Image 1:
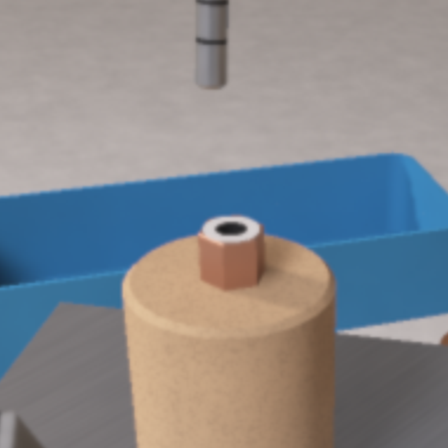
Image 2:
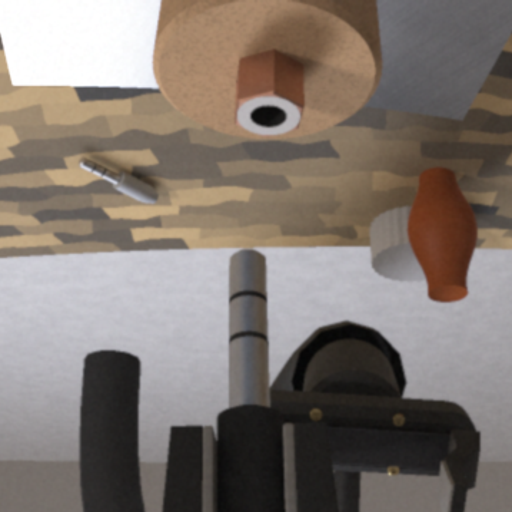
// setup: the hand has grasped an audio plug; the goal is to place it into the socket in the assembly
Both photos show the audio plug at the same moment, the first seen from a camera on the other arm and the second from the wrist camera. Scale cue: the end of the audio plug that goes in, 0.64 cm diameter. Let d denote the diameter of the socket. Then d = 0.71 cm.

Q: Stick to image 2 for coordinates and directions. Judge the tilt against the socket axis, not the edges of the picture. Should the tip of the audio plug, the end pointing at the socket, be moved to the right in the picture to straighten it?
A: Yes
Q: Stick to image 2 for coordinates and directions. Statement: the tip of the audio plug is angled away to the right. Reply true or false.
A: false
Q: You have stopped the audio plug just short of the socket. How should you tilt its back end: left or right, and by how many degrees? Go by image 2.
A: Left, 2°
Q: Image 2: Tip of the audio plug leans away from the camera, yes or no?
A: Yes
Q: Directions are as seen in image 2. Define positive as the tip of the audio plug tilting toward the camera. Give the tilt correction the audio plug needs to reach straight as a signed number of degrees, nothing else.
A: 7
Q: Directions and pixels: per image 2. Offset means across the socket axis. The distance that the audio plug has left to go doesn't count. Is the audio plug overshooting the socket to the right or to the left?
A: left
